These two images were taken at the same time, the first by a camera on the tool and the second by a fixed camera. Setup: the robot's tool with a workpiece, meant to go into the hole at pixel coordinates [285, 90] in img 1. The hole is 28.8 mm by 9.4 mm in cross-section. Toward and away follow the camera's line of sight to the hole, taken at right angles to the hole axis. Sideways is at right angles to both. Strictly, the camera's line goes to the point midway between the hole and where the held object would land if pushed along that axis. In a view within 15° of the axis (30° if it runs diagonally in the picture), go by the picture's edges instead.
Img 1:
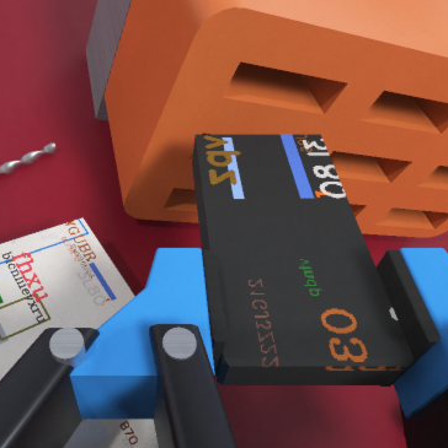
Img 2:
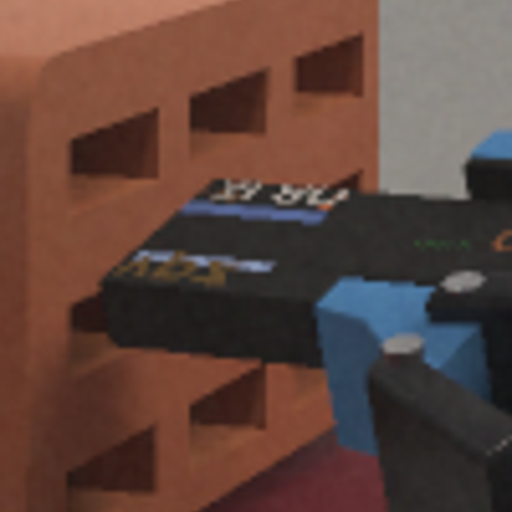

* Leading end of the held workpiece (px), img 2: (158, 260)
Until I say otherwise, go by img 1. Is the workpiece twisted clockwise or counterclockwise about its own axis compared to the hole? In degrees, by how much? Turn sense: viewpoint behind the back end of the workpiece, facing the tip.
17.0° counterclockwise
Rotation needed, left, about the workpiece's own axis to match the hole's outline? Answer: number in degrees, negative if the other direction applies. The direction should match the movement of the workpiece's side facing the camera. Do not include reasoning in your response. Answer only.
-17.0
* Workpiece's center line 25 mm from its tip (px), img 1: (274, 229)
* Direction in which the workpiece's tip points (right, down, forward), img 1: [0.00, -0.75, 0.66]
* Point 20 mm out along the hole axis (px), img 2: (263, 170)
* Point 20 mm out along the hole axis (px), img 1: (319, 150)
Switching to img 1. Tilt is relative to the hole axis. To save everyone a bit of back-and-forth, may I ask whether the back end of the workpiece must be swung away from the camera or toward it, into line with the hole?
Away
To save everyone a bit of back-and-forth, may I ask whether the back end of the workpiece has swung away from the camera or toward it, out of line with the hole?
Toward
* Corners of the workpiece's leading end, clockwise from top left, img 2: (98, 282), (206, 187), (216, 239), (108, 336)
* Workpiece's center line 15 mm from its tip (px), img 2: (263, 270)
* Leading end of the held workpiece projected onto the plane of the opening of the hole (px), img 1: (243, 123)
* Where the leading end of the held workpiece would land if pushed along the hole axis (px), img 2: (98, 255)
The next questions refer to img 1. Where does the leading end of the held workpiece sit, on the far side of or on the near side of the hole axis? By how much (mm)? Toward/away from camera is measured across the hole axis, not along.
3.3 mm to the far side
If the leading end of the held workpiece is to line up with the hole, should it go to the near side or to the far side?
Near side
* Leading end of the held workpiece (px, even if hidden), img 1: (253, 146)
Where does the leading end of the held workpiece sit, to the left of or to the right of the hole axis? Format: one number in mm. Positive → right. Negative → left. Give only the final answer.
-11.8
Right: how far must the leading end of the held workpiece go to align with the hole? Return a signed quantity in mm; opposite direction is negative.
11.8
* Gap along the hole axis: 8.2 mm
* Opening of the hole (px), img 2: (115, 160)
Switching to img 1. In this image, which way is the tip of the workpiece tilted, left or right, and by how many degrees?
Right, 5.6 degrees
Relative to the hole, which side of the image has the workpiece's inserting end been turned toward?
Right
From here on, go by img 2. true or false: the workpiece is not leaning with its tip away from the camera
false
